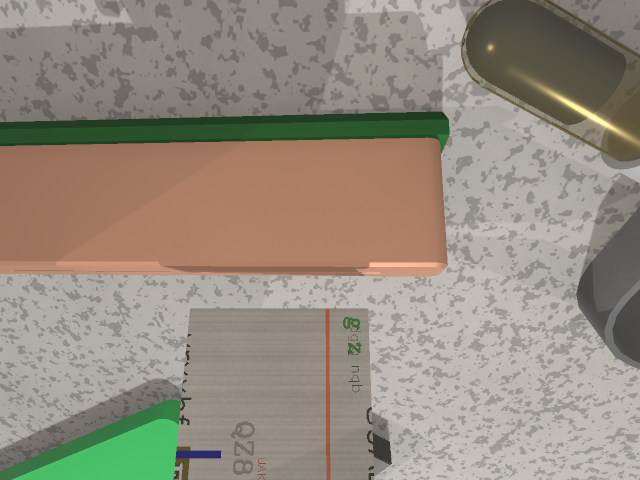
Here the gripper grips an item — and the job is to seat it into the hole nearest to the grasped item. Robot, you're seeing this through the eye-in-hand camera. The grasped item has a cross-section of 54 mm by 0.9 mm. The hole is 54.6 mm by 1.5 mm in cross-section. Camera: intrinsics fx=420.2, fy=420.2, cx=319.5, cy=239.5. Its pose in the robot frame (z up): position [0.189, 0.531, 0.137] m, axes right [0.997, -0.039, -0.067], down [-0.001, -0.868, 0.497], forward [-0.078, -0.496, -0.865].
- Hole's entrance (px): [288, 272]
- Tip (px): [279, 308]
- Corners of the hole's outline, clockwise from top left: [201, 271], [377, 272], [377, 273], [203, 272]
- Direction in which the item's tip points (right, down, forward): [0.00, -0.95, 0.31]
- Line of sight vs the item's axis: 81 degrees
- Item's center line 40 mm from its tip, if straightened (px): [272, 453]
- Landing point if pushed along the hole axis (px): [280, 275]

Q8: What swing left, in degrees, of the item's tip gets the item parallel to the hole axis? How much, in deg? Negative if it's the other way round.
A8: -1

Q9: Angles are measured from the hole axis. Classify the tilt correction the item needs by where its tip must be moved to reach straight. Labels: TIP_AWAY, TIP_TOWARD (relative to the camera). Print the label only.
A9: TIP_TOWARD

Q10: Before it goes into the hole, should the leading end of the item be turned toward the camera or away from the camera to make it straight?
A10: toward

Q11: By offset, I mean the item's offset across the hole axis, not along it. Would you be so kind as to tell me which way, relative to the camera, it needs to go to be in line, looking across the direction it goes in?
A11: Toward the camera

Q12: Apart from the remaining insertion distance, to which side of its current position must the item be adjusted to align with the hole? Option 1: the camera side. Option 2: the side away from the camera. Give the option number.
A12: 1

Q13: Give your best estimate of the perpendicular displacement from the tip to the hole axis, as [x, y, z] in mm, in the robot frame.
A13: [3.1, 3.0, 3.0]

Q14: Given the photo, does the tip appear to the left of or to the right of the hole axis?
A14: Left

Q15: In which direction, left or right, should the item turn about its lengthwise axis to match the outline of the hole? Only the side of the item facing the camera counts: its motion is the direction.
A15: Left

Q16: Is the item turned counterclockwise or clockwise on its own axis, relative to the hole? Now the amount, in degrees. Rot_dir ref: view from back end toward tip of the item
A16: Clockwise, 4 degrees

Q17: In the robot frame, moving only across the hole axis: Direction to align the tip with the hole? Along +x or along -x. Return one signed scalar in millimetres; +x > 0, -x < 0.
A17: 3
